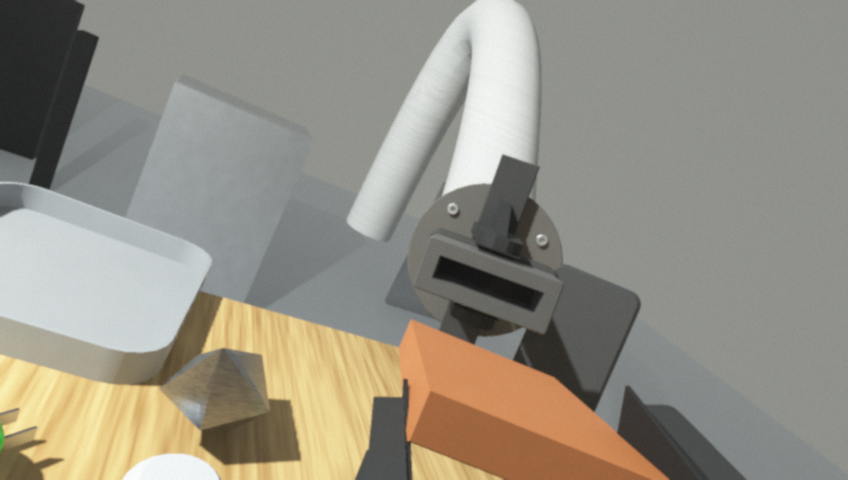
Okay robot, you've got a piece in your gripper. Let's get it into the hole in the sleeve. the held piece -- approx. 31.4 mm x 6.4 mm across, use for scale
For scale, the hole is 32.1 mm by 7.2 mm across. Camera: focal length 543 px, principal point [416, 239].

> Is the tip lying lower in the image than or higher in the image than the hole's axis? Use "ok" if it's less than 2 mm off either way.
Lower

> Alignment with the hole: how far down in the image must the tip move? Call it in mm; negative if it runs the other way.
-9.2

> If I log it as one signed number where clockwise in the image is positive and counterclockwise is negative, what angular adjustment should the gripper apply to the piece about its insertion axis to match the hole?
-3°

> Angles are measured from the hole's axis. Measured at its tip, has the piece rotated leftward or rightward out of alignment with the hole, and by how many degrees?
Leftward, 10°

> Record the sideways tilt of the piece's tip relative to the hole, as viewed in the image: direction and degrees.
Left, 10°

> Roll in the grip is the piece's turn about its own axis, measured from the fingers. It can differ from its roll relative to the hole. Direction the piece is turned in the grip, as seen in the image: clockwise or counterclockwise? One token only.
clockwise

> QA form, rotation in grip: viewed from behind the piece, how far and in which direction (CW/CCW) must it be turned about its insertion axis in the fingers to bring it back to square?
20° CCW

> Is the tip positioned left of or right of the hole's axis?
Left

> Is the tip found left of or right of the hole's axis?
Left

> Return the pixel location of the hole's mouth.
[487, 285]

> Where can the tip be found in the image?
[476, 363]

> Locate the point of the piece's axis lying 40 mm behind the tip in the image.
[528, 439]

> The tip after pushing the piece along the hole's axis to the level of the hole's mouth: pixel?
[477, 316]

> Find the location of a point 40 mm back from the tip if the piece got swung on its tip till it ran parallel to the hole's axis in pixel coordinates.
[476, 448]
